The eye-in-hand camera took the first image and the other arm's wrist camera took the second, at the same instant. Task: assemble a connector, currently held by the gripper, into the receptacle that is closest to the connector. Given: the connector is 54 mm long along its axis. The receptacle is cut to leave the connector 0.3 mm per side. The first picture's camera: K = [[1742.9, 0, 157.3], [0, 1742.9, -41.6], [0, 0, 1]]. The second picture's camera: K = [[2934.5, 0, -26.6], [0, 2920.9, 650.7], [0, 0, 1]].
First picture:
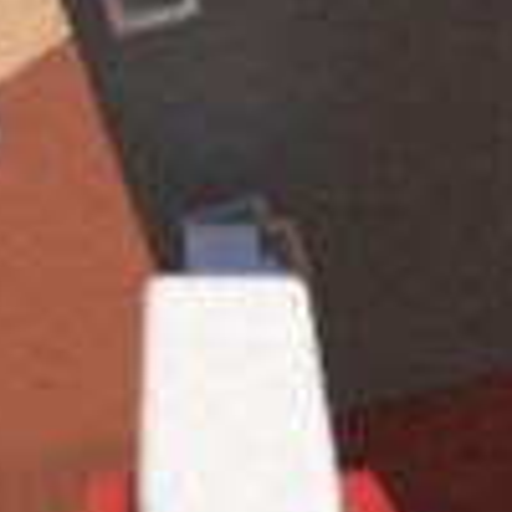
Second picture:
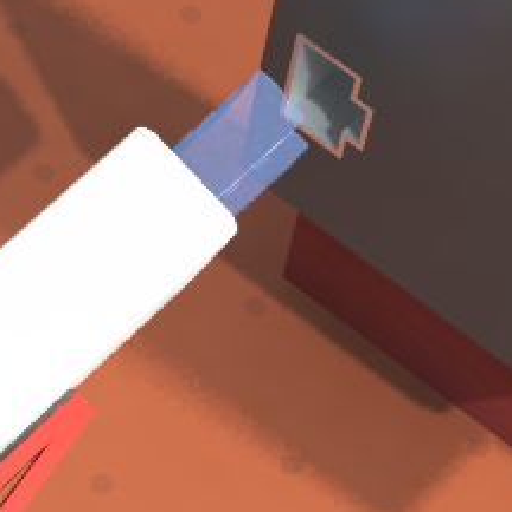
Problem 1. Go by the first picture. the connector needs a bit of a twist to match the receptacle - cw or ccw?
ccw
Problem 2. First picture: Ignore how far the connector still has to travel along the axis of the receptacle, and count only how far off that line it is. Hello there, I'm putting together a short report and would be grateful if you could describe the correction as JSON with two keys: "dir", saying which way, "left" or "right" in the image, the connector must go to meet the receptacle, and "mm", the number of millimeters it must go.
{"dir": "right", "mm": 2.0}
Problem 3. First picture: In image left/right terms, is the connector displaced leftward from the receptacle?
Yes
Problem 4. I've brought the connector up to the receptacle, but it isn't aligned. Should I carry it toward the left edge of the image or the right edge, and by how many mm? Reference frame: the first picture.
The right edge, 2.0 mm
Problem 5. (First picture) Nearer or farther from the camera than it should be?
nearer
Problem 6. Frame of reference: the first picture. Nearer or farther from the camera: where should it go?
farther
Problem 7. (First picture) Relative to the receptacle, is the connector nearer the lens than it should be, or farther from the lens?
Nearer
